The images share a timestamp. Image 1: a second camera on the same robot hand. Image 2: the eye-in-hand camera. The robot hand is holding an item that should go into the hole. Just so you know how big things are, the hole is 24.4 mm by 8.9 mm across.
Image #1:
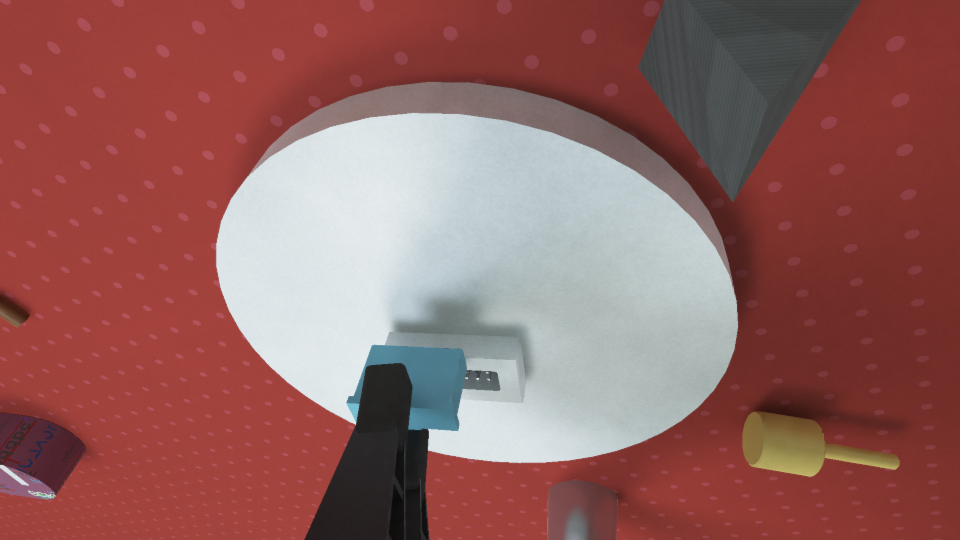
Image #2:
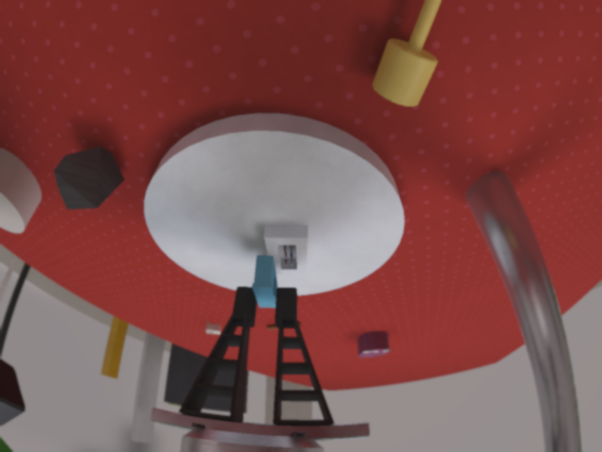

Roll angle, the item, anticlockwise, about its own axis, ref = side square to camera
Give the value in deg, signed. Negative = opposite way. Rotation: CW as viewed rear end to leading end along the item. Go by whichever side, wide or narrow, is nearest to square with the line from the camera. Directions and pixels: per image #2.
8
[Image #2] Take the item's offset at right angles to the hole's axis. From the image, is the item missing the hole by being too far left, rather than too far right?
Yes
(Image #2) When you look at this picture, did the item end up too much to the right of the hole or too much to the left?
left
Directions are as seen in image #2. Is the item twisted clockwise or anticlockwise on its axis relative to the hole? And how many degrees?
0°
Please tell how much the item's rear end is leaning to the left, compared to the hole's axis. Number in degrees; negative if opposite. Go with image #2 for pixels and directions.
0
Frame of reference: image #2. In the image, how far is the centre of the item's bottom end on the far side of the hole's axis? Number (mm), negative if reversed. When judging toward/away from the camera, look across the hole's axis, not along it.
8.2
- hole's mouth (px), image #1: (454, 379)
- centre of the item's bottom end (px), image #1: (419, 356)
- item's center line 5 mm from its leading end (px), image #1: (415, 372)
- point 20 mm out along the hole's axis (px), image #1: (439, 447)
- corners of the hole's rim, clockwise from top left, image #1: (407, 366), (497, 371), (500, 391), (413, 386)
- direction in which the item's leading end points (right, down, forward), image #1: [0.15, -0.70, 0.70]
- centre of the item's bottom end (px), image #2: (267, 267)
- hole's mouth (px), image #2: (287, 258)
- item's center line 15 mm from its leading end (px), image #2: (265, 293)
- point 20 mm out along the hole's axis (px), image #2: (286, 294)
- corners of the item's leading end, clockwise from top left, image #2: (256, 254), (273, 255), (277, 277), (262, 277)
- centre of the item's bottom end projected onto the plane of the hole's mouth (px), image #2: (267, 265)
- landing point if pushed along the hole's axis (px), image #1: (420, 352)
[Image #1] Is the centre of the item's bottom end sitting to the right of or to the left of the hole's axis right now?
left
